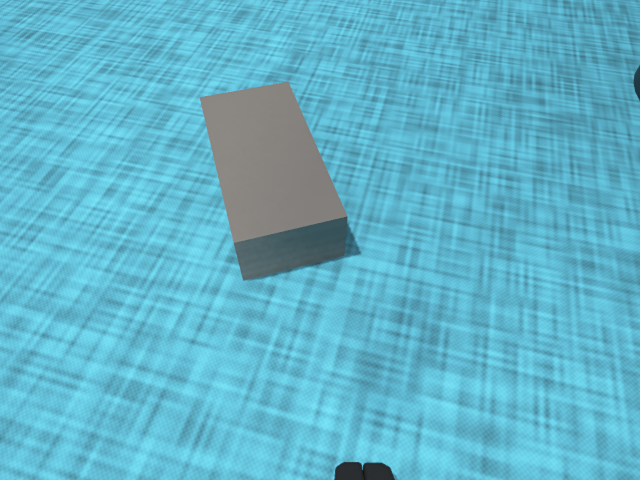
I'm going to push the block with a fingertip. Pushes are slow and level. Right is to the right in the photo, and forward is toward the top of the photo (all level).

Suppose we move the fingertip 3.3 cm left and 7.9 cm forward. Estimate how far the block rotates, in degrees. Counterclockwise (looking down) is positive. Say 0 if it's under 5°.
-12
